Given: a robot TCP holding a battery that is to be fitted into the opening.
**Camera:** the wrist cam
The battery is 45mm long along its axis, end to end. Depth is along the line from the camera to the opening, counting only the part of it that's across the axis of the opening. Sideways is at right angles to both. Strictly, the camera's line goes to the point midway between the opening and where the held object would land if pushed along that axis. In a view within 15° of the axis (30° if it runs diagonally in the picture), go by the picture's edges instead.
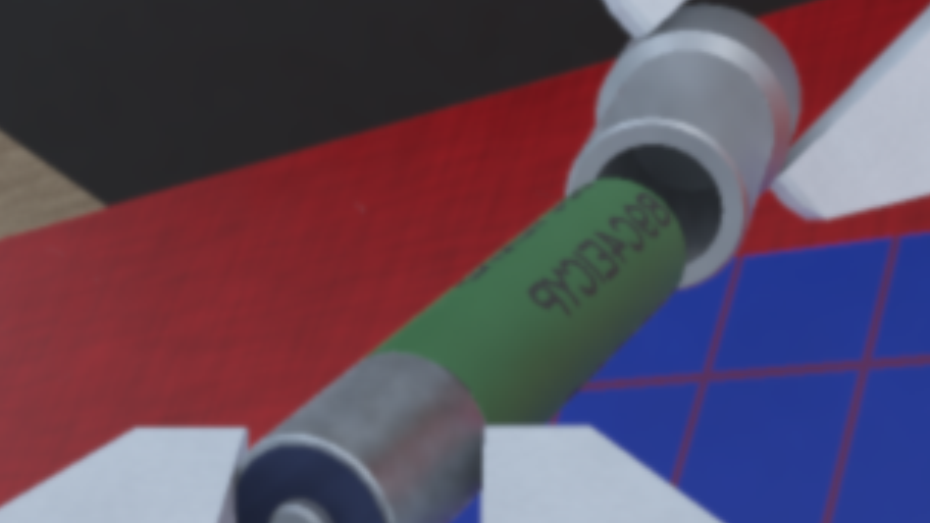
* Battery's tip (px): (621, 244)
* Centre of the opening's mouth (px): (655, 207)
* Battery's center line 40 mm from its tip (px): (346, 493)
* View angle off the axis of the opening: 22 deg
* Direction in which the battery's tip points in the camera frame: [0.39, -0.26, 0.88]
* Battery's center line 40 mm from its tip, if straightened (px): (493, 513)
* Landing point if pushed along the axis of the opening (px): (658, 165)

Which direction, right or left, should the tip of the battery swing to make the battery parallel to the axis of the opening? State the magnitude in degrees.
Left, 11 deg

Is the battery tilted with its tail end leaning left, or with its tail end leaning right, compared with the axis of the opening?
Left

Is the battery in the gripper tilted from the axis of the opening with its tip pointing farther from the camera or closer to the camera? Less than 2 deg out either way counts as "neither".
Closer

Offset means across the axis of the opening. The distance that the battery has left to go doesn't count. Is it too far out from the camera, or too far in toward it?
Too far in toward the camera, 3.4 mm.
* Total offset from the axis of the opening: 3.7 mm
